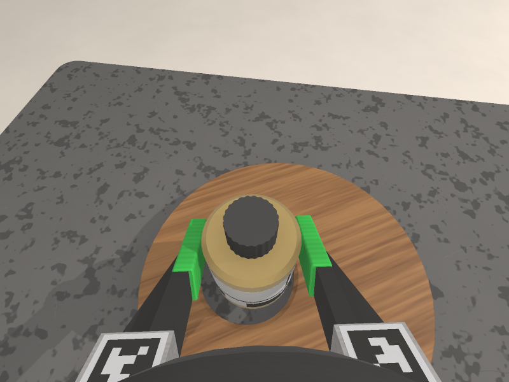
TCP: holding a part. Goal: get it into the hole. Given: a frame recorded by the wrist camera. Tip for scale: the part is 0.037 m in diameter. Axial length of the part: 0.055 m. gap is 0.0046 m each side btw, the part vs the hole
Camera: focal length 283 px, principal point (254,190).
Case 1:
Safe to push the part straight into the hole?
Yes. It's lined up and straight, so slide it straight in.

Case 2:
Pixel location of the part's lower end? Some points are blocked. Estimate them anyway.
(252,269)

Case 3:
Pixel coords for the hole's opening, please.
(247,272)

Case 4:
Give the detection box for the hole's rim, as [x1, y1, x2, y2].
[200, 229, 294, 324]

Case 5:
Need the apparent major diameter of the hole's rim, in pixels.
95 px

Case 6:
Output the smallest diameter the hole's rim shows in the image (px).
94 px

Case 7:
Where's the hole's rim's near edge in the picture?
(249,324)

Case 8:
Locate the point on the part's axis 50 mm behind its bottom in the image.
(251,226)

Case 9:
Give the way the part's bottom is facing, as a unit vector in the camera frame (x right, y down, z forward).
[0.00, 0.53, 0.85]

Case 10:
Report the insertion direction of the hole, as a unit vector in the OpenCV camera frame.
[0.00, 0.53, 0.85]

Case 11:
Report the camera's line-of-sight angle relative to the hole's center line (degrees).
15.9°

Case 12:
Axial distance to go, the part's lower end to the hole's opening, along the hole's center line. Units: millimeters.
0.1 mm

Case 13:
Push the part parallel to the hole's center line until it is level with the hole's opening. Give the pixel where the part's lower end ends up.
(252,269)
